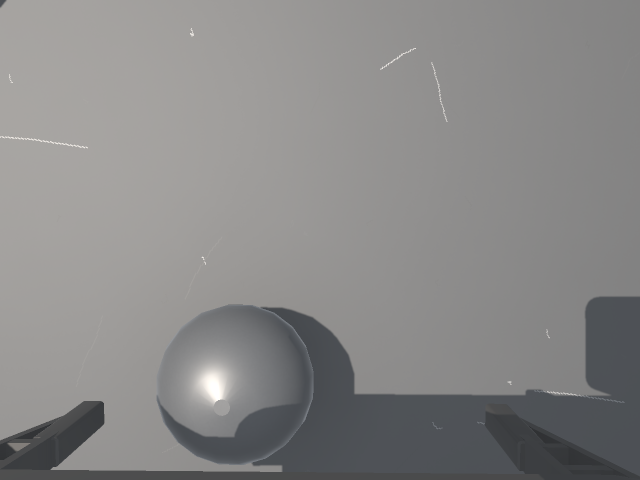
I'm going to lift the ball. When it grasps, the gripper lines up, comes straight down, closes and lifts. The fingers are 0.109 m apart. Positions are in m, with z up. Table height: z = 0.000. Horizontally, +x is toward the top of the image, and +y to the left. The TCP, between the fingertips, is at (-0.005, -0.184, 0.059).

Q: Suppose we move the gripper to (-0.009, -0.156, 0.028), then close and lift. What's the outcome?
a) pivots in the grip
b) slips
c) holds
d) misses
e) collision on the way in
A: c

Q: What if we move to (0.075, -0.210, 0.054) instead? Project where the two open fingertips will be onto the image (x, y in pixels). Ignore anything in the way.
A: (196, 134) and (574, 134)

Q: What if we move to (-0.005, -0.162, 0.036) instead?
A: (65, 389) and (396, 391)

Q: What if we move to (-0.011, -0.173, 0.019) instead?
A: (118, 392) and (421, 394)

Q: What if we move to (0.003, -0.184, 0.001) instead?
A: (164, 341) and (443, 342)
